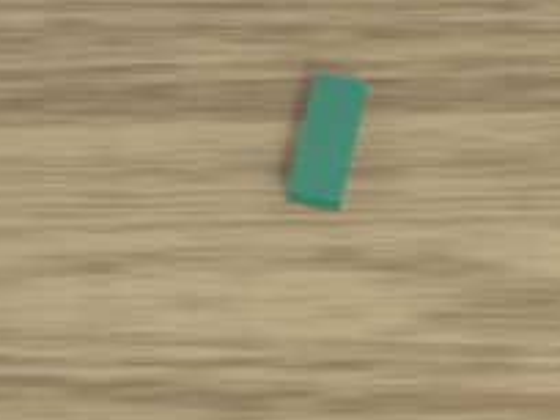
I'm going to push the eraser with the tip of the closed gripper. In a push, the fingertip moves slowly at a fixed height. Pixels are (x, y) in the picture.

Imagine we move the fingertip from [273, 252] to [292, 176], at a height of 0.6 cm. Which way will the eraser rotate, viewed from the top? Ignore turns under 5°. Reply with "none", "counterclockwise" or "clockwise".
clockwise

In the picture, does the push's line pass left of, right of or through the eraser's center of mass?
Left of it

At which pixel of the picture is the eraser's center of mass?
[327, 141]

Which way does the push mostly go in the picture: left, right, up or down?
up
